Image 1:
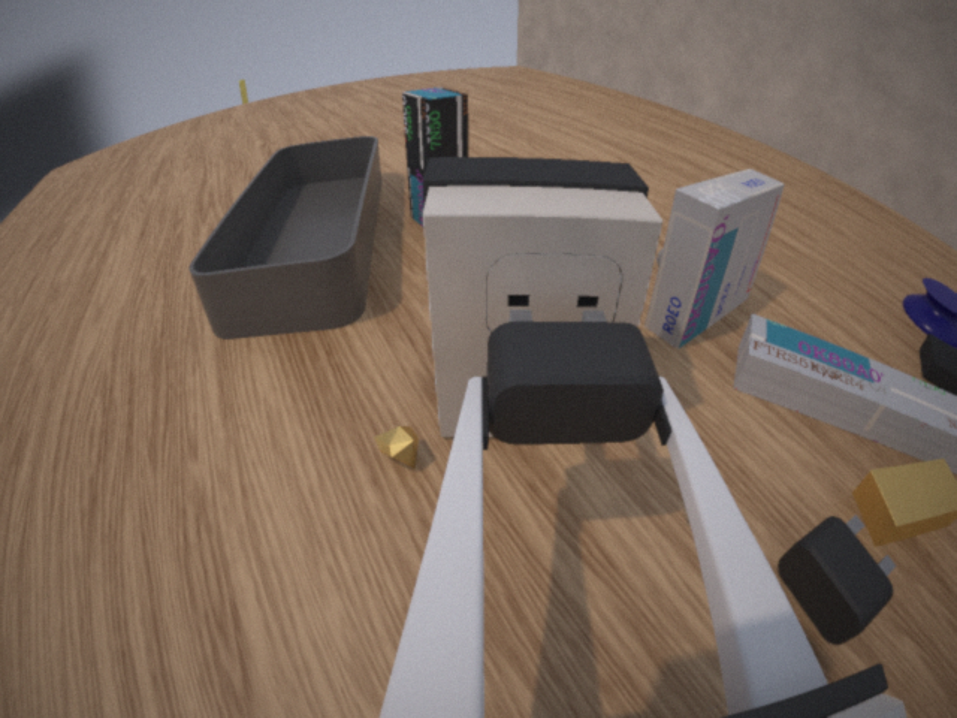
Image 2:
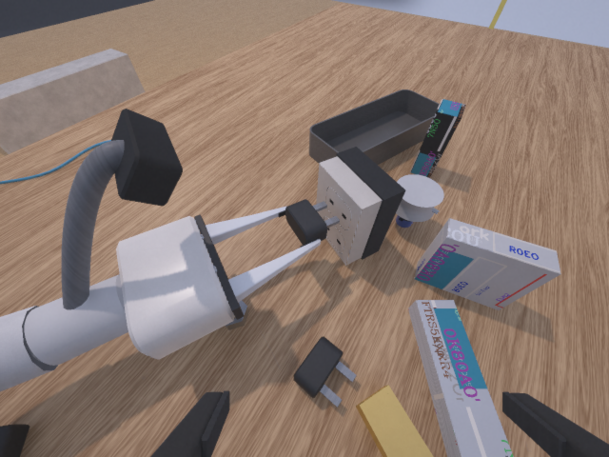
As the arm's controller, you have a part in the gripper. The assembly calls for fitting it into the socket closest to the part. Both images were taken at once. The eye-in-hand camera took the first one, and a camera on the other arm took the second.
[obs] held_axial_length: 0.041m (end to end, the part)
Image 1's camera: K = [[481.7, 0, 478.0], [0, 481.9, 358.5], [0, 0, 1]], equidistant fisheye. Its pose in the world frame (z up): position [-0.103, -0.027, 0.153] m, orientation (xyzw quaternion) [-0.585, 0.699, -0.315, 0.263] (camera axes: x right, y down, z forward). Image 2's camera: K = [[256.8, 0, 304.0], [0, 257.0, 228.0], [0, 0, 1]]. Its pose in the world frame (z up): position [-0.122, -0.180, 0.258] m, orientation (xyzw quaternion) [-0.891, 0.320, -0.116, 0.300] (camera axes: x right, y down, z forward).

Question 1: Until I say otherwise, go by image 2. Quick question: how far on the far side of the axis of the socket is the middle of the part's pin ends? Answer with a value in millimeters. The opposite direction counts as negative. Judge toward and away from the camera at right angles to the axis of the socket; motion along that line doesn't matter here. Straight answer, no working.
0
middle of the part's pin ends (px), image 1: x=556, y=314
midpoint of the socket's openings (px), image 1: x=553, y=301
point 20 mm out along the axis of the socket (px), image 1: x=562, y=341
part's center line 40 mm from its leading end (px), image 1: x=576, y=413
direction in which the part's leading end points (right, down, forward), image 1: [0.00, -0.66, 0.75]
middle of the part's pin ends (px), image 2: x=331, y=211
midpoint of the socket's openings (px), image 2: x=337, y=208
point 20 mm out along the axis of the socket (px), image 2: x=320, y=216
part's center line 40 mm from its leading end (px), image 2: x=295, y=227
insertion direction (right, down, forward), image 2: [0.87, -0.38, 0.31]
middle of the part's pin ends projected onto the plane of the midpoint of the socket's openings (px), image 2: x=337, y=208
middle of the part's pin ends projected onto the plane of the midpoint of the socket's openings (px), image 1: x=553, y=301
